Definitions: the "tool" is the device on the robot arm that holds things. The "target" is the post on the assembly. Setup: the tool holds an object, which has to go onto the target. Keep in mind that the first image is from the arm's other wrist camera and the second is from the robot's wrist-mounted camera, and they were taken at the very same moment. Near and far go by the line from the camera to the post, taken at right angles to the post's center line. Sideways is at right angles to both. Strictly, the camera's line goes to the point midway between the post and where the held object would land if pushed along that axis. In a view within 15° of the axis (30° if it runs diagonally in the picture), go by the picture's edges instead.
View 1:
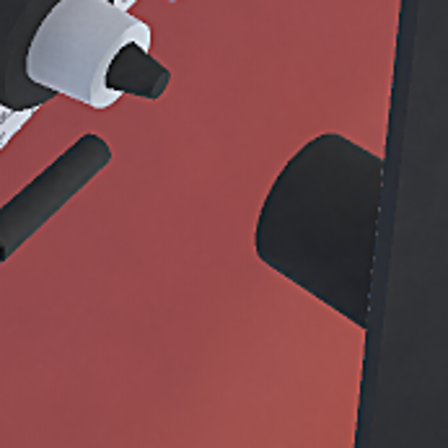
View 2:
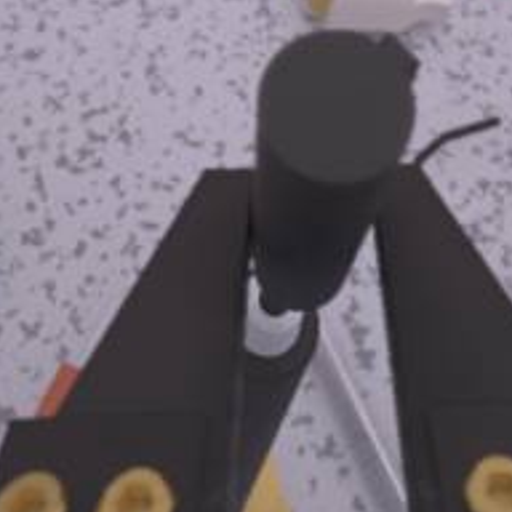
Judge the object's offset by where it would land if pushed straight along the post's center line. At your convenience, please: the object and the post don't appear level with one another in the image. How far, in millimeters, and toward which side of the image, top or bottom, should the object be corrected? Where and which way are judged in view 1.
Toward the top, 3.5 mm

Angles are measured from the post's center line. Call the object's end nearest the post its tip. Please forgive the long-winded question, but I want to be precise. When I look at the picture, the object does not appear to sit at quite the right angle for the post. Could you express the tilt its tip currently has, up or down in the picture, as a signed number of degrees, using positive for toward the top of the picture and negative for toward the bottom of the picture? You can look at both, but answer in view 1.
+3°

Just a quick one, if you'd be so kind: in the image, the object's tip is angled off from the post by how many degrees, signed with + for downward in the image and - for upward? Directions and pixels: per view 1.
-3°

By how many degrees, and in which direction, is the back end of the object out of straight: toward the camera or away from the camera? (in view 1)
14°, toward the camera

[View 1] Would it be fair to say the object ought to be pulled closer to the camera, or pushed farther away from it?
pushed

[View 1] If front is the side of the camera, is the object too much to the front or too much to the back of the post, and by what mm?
Too much to the front, 4.4 mm.

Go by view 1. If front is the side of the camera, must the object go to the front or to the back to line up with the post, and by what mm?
To the back, 4.4 mm.
